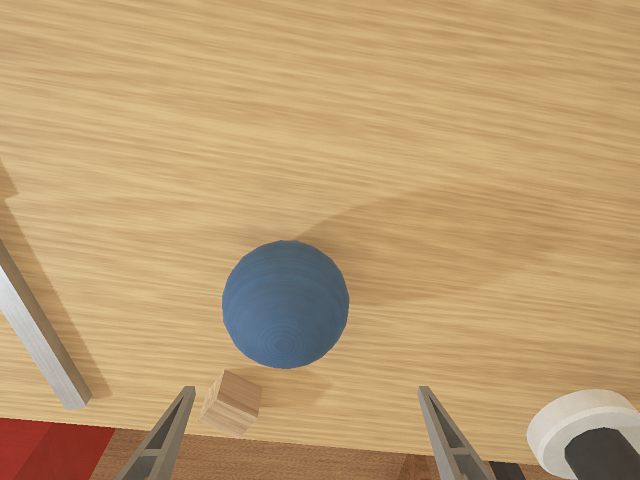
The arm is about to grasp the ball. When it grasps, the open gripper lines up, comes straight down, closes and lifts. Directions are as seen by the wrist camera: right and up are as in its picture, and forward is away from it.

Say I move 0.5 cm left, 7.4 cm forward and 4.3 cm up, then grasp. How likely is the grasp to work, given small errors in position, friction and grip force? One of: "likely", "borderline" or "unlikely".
unlikely
